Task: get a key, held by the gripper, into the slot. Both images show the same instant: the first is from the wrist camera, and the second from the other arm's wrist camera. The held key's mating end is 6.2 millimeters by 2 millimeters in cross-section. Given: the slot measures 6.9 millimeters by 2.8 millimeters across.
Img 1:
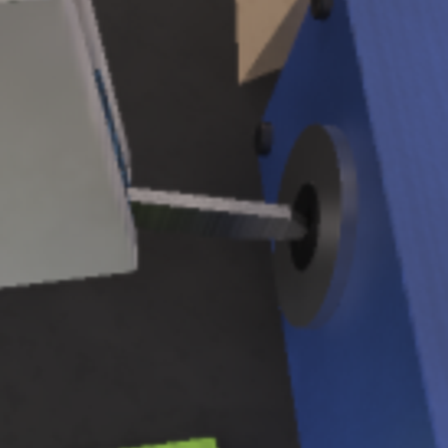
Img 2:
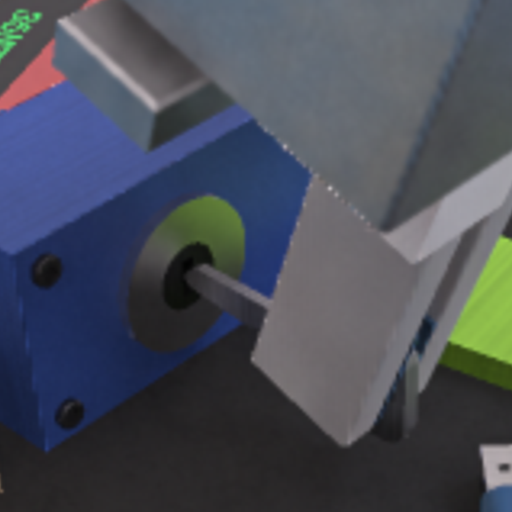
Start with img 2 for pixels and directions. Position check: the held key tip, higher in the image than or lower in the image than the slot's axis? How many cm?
0.04 cm higher
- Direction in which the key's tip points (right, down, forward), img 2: [-0.72, -0.49, 0.49]
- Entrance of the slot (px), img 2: (188, 276)
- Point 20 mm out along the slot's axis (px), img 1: (162, 213)

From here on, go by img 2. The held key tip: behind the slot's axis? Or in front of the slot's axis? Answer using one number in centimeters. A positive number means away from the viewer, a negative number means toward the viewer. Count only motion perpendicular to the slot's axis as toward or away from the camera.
0.01
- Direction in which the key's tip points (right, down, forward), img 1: [0.93, 0.03, 0.37]
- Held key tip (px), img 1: (304, 228)
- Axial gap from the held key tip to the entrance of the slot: 0.02 cm
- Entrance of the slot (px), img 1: (304, 227)
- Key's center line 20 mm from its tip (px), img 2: (275, 322)
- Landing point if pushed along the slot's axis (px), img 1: (305, 228)
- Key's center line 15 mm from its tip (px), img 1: (199, 217)
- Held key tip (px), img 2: (190, 275)
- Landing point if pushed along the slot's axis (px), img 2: (189, 274)
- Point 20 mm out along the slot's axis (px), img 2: (273, 323)

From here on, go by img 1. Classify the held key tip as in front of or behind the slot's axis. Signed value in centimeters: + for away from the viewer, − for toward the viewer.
-0.03
